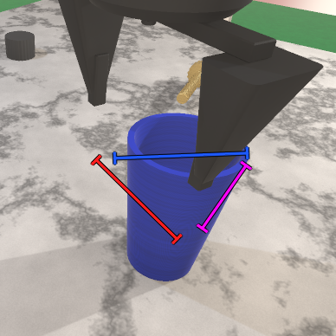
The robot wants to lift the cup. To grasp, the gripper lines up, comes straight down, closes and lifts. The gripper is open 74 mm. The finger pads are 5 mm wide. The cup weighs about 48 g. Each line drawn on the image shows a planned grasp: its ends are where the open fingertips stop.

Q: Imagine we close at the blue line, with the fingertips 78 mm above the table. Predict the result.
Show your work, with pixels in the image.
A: Open fingertips: (114, 158) and (247, 153)
Way in: clear.
The fingers overlap it by 10 mm from their tips.
Width at the pads: 60 mm
Once gripped, the pads press on it head-on.
Weight: about 48 g
Center of mass: (171, 206), 3 mm horizontally from the middle of where it's gripped
The pads can hold that.
Answer: It's held firmly, and lifts cleanly.
